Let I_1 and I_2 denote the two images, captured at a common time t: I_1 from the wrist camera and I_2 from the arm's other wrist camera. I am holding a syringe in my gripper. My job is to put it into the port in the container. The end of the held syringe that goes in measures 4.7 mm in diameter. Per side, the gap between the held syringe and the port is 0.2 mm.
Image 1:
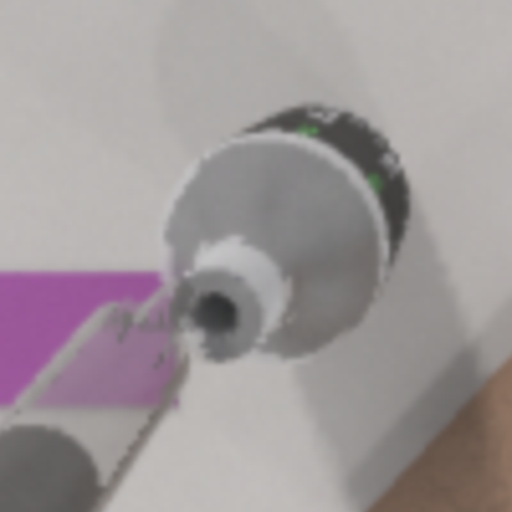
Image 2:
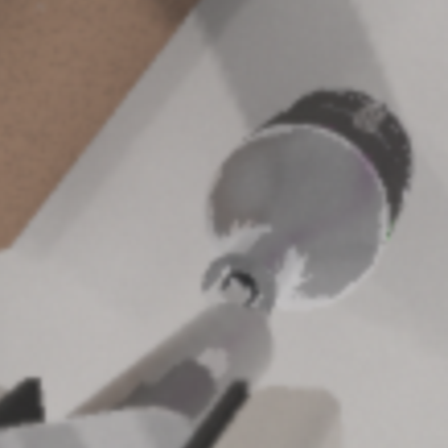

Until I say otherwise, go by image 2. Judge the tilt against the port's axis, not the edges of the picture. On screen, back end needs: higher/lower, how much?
Lower, 7°
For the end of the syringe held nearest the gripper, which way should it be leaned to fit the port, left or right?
left
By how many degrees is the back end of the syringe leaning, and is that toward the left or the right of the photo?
2°, toward the right.
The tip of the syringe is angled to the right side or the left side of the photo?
It is angled to the left side.
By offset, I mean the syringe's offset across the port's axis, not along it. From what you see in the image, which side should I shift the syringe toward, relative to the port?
The left
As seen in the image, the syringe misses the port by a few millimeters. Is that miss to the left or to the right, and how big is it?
To the right, 2.8 mm
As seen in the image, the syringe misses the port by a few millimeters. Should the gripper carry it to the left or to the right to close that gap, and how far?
To the left, 2.8 mm
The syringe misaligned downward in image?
Yes
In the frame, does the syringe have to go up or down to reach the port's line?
It has to go up in the frame.
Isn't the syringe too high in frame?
No
